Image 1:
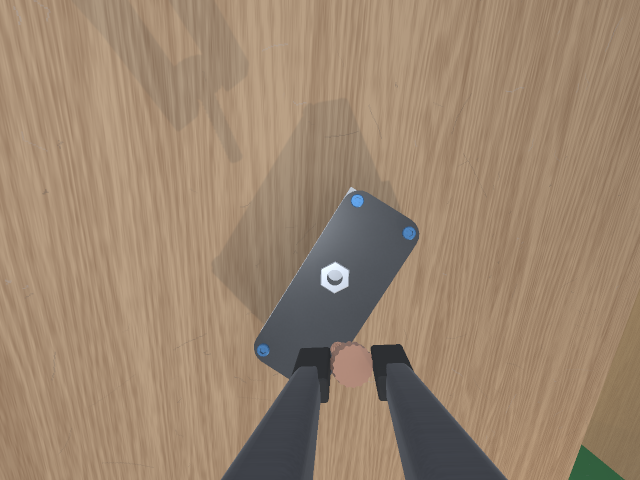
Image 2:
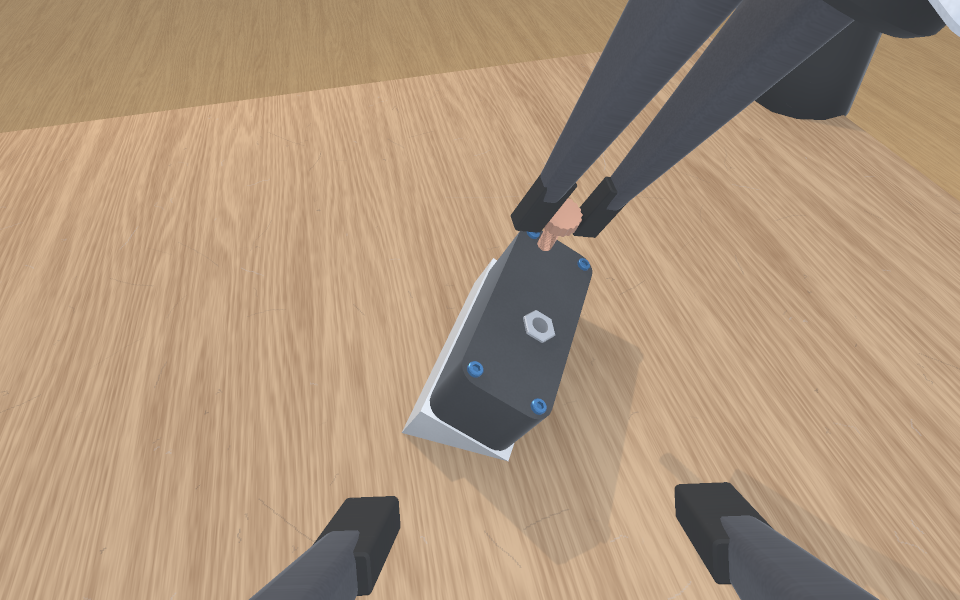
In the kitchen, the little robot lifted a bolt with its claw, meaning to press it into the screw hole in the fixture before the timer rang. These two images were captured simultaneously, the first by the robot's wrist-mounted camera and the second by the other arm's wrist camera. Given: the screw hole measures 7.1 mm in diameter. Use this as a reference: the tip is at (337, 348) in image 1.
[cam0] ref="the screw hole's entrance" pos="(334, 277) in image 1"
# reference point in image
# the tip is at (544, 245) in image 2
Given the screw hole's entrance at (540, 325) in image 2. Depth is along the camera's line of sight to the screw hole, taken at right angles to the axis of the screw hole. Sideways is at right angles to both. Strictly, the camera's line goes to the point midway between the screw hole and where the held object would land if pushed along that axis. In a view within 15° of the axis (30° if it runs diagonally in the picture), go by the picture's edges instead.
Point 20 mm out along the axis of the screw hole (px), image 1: (333, 286)
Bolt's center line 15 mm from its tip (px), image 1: (347, 359)
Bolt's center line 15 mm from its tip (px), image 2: (556, 223)
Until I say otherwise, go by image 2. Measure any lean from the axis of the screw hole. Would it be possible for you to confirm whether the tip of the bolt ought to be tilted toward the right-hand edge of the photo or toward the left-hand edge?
It ought to be tilted toward the left-hand edge.
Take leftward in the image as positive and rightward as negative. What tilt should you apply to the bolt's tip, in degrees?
5.3°
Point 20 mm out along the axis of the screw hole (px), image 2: (567, 297)
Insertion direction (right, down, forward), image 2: [-0.42, 0.53, 0.73]
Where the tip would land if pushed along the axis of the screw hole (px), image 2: (522, 271)
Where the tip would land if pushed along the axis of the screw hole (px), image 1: (338, 333)
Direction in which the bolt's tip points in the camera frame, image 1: [-0.19, 0.05, 0.98]
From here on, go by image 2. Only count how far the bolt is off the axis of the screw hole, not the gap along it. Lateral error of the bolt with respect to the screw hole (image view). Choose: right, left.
Left
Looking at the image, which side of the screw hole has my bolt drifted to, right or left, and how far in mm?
Left, 20 mm
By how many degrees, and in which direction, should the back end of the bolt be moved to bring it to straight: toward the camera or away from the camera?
14.9°, away from the camera
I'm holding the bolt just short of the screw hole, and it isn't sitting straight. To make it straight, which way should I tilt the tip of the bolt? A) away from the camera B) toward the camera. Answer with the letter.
B
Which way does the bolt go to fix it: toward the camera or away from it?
Toward the camera, 16 mm.
